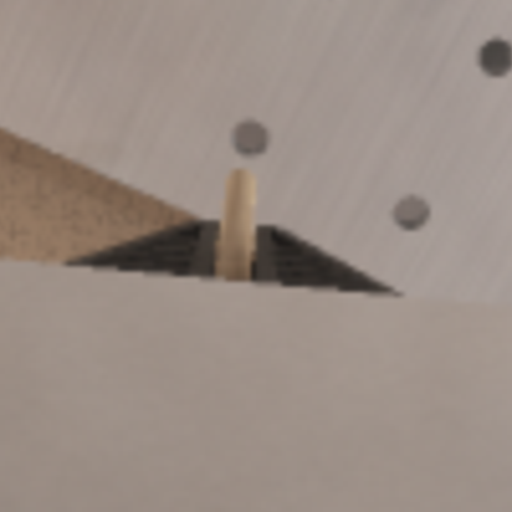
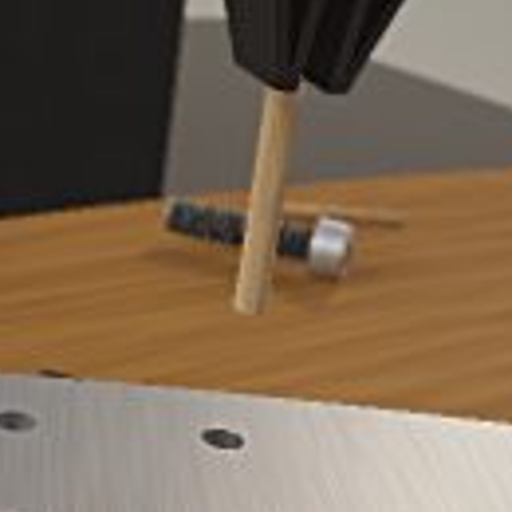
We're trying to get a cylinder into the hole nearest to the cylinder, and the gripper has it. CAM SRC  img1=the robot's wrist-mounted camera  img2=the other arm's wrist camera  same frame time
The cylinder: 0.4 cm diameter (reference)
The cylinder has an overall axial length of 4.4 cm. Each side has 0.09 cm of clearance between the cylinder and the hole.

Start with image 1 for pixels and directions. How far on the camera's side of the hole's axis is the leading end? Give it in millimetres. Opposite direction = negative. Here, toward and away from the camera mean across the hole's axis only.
0
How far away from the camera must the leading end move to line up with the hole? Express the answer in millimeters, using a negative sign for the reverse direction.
0
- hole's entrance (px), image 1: (250, 138)
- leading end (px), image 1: (240, 182)
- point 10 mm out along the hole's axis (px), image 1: (248, 161)
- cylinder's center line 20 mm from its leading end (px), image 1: (235, 239)
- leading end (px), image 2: (249, 309)
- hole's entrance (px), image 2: (223, 439)
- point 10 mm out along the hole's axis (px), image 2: (234, 369)
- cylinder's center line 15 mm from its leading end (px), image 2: (267, 195)
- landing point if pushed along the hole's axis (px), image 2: (227, 437)
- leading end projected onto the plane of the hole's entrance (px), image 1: (244, 139)
